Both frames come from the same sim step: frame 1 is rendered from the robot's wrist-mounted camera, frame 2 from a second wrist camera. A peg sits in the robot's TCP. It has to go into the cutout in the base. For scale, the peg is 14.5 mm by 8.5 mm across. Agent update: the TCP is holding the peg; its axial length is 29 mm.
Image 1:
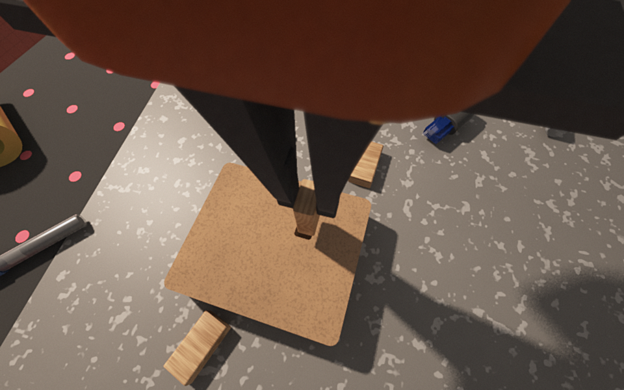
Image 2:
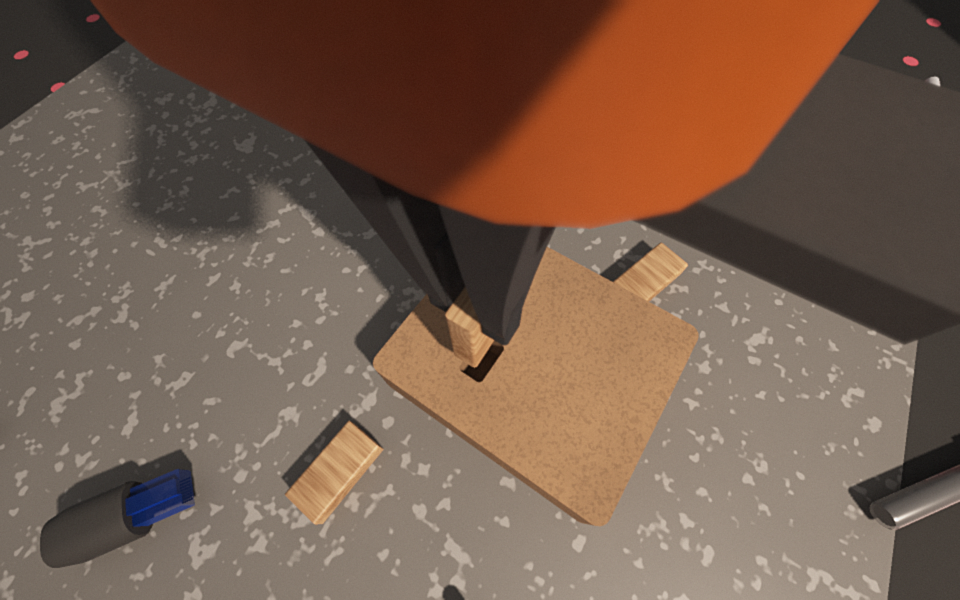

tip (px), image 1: (309, 220)
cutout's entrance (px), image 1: (306, 224)
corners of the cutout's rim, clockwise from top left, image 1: (302, 208), (319, 213), (310, 240), (293, 235)
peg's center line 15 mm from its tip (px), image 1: (308, 209)
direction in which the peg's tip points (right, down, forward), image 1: [0.01, 0.41, 0.91]
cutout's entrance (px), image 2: (481, 357)
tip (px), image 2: (476, 343)
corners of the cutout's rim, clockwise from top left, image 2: (483, 333), (505, 347), (480, 384), (457, 368)
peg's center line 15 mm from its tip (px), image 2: (475, 323)
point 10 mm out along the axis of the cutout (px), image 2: (481, 348)
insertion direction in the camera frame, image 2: [0.01, 0.44, 0.90]
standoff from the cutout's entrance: 9.6 mm
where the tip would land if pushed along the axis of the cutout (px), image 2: (477, 352)
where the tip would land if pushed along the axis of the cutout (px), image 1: (310, 226)

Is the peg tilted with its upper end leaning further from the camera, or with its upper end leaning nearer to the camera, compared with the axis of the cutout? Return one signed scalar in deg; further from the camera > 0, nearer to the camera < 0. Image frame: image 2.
1

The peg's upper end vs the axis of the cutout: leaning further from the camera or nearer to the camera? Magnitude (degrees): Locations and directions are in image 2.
1° further

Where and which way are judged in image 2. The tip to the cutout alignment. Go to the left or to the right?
right

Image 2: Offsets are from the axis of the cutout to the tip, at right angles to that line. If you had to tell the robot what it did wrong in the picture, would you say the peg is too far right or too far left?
I'd say it's too far left.

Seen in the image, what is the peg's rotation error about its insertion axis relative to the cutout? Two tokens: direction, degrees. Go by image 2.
anticlockwise 2

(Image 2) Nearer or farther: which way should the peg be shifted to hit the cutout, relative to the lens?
Nearer

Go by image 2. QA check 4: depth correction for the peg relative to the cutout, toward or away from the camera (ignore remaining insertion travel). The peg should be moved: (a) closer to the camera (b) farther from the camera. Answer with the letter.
a

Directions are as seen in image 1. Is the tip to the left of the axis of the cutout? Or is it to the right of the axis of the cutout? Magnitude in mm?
1.8 mm right
